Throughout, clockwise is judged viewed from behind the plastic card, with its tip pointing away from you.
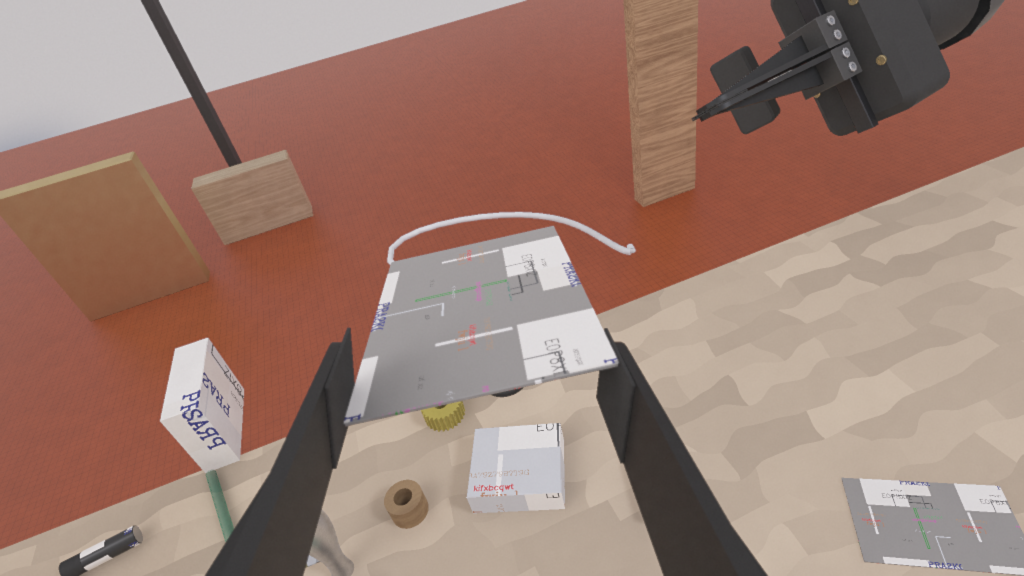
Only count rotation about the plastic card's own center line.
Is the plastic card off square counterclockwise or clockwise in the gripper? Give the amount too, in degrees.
14° counterclockwise
